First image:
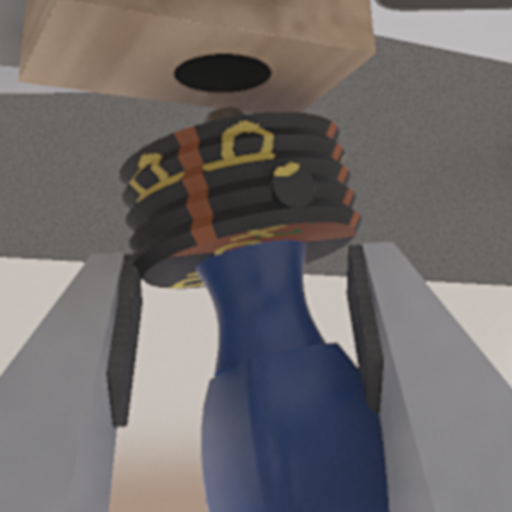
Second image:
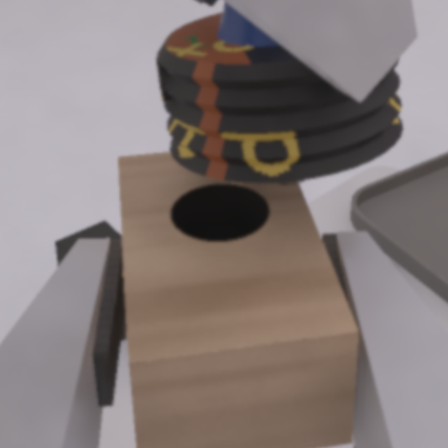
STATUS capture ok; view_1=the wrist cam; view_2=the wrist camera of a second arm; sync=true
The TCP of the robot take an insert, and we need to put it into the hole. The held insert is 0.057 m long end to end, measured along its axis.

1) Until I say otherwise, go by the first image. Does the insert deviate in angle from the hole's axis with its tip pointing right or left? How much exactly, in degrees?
10° left
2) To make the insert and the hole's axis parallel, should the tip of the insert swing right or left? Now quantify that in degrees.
10° right
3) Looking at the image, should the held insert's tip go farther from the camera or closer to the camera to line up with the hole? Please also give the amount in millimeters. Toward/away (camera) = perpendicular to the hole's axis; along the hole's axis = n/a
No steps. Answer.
11 mm closer
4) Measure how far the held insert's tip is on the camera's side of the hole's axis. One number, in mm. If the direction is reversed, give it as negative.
-11
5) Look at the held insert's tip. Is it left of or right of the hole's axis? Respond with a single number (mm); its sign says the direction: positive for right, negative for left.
0
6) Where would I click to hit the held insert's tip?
(222, 114)
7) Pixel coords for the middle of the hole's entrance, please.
(222, 74)
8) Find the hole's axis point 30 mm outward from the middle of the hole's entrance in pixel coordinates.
(225, 317)
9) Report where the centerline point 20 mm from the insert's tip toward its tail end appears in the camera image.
(251, 257)
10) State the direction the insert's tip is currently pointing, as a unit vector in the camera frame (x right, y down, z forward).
[-0.22, -0.88, 0.42]
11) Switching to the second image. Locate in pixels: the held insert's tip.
(290, 177)
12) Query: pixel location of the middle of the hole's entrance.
(220, 211)
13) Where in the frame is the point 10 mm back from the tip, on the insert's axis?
(283, 105)
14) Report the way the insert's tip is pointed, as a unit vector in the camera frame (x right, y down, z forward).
[0.10, 0.96, 0.27]
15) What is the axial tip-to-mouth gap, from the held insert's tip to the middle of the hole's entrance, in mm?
1
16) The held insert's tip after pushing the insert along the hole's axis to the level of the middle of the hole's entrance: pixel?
(290, 185)
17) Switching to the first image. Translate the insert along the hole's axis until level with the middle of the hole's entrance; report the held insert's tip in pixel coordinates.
(222, 105)
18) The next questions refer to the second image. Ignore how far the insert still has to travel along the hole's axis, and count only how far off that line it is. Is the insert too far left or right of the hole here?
right
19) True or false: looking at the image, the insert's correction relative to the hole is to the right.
False
